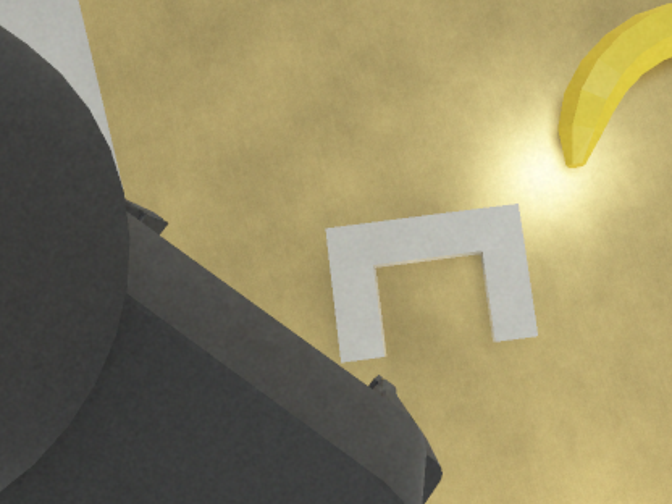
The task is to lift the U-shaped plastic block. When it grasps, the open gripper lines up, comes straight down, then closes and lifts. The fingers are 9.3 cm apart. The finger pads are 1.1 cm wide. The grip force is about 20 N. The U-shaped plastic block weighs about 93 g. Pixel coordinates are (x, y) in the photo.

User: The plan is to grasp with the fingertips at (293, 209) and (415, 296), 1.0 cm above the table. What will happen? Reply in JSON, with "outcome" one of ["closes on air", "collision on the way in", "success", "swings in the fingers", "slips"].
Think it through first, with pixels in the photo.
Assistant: Way in: clear.
The fingers overlap it by 0.7 cm from their tips.
Width at the pads: 4.1 cm
Once gripped, the pads press on it about 20° from head-on.
Weight: about 93 g
Center of mass: (429, 270), 4.7 cm horizontally from the middle of where it's gripped
The pads can hold that.
Answer: {"outcome": "success"}
